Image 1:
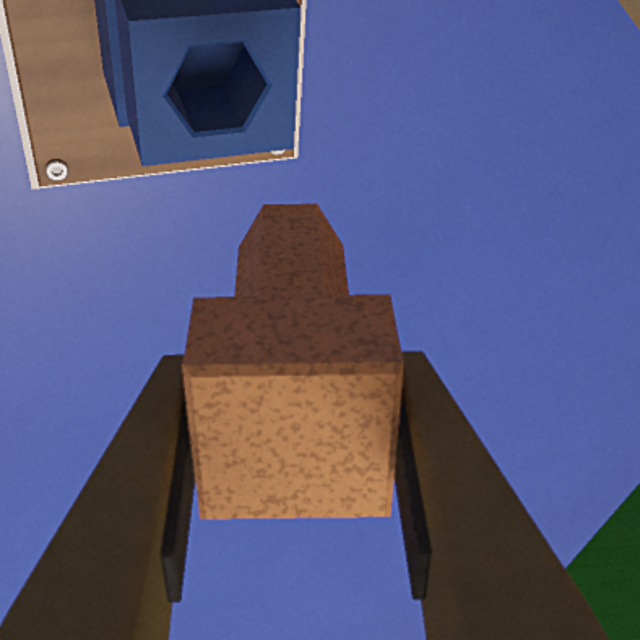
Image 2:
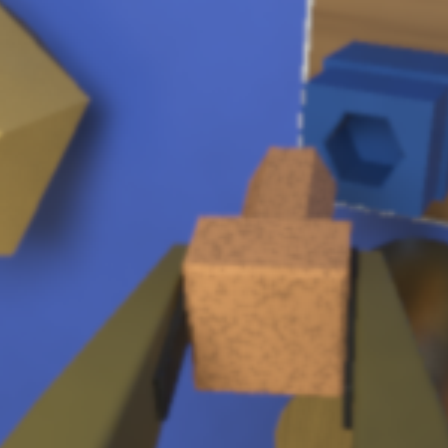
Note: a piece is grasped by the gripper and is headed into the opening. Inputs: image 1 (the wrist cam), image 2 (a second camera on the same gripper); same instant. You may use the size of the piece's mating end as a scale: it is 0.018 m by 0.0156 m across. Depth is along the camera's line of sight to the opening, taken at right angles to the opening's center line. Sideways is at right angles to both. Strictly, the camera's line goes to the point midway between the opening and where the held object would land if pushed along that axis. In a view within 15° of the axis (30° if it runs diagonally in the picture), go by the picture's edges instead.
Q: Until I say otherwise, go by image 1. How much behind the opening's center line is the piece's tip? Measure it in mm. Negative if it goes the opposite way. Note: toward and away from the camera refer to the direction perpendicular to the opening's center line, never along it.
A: 6.7

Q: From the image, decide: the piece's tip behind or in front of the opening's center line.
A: Behind

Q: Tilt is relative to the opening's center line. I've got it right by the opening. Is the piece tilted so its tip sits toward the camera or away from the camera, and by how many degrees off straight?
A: Tip away from the camera, 14°

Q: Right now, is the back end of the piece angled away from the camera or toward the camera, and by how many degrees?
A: Toward the camera, 14 degrees

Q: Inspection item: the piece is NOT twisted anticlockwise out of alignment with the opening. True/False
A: False

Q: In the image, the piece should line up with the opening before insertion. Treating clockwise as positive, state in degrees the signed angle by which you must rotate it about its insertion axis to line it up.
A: +2°

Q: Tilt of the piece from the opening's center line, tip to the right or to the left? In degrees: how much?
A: Right, 11°

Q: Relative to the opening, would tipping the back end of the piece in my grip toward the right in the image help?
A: Yes
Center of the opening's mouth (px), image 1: (218, 90)
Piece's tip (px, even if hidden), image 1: (290, 243)
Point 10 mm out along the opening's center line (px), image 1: (229, 114)
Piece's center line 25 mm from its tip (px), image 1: (292, 322)
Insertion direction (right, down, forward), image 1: [-0.27, -0.70, 0.67]
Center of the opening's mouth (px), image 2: (362, 151)
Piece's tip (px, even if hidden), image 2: (293, 179)
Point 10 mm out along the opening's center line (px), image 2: (350, 162)
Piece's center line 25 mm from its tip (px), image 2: (282, 242)
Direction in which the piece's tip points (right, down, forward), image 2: [0.06, -0.53, 0.84]
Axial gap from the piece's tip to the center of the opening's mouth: 44.7 mm
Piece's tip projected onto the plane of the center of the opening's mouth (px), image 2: (354, 125)
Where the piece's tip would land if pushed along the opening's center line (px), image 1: (230, 117)

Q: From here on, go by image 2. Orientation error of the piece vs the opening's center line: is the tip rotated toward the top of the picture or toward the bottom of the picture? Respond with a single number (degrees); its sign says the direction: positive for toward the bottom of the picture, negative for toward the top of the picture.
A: -9

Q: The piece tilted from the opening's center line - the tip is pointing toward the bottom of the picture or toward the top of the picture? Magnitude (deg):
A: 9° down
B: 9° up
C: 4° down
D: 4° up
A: B
